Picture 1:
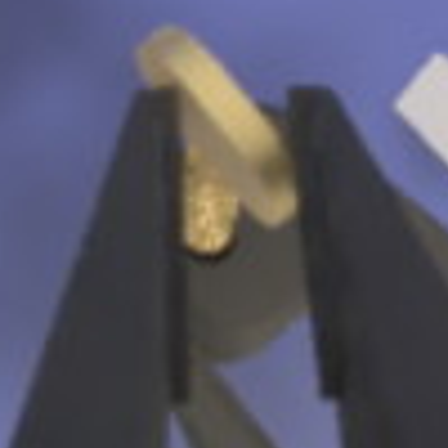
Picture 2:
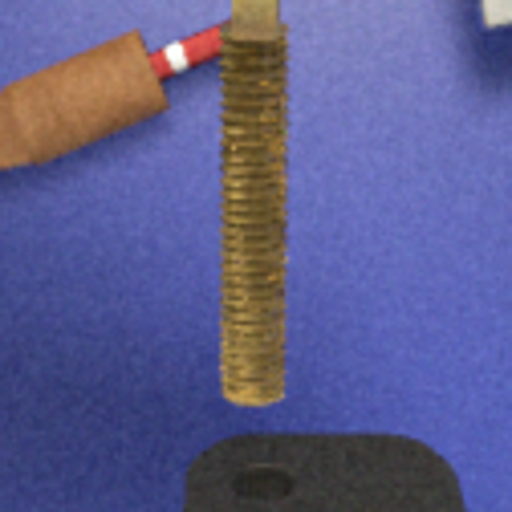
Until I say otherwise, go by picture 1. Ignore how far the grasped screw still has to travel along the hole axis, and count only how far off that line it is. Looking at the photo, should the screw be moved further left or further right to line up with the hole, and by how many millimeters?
Further right, 1 mm
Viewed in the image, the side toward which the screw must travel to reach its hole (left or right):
Right
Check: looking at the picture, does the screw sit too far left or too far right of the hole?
Too far left
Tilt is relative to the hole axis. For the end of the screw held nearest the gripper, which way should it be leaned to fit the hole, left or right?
right
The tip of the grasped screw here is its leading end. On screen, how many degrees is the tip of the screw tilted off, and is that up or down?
2.6°, down
